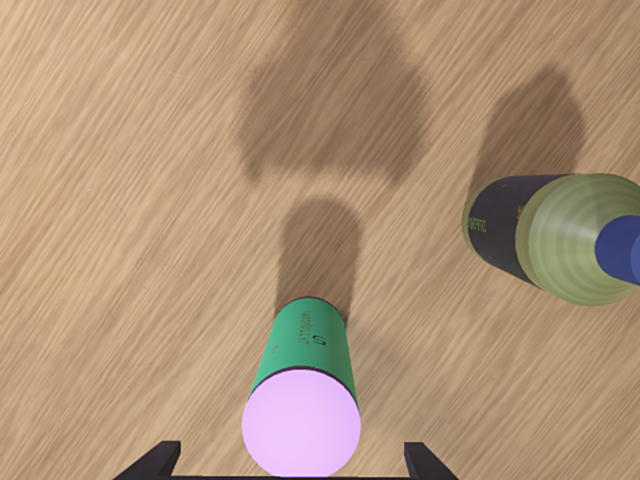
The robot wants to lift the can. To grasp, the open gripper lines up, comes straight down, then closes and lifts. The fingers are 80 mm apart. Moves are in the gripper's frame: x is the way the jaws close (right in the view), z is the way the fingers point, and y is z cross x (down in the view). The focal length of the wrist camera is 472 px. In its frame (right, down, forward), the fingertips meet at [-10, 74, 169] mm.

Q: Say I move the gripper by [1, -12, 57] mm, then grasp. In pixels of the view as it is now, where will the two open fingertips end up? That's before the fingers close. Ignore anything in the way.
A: [217, 356] and [385, 356]

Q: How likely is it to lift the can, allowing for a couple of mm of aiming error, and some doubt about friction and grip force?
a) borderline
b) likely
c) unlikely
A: c

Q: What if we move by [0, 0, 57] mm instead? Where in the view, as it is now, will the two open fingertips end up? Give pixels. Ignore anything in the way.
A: [216, 380] and [383, 381]

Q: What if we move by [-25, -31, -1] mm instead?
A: [104, 364] and [333, 366]

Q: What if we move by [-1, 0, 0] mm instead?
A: [177, 446] and [400, 447]

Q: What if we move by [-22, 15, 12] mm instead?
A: [135, 466] and [341, 467]
